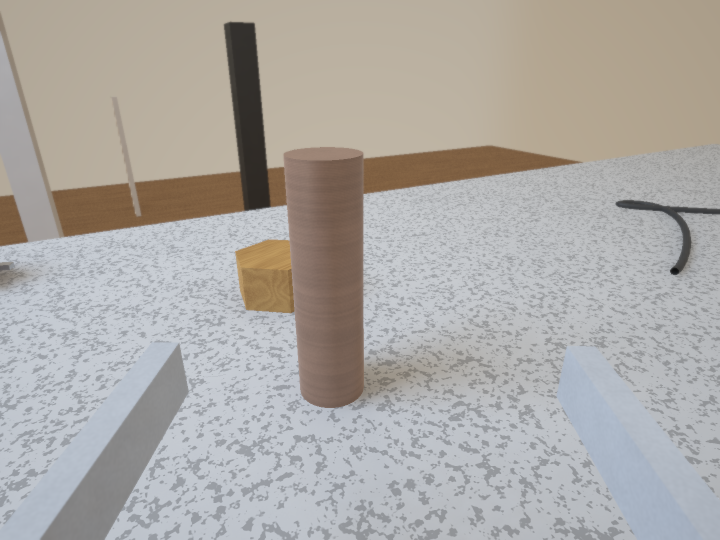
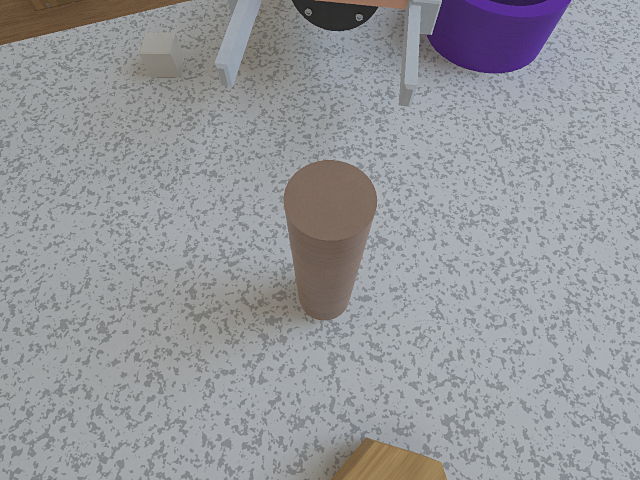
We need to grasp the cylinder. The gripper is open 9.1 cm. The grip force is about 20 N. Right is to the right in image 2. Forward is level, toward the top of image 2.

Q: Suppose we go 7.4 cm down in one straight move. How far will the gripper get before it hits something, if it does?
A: About 4.5 cm
